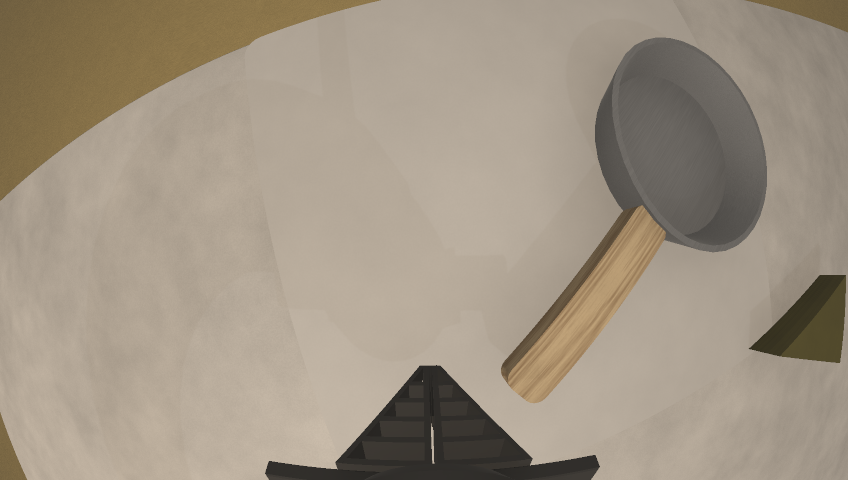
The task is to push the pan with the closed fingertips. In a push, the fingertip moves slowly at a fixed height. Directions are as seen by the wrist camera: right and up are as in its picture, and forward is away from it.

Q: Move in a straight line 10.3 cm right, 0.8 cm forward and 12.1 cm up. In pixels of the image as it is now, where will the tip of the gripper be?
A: (627, 117)

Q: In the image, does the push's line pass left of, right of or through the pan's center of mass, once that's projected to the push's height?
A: Left of it

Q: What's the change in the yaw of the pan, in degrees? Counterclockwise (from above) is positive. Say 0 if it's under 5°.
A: -19

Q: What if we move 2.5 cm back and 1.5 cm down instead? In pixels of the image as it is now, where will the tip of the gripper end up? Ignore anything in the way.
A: (430, 428)

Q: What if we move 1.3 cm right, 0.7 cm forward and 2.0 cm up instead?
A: (459, 322)
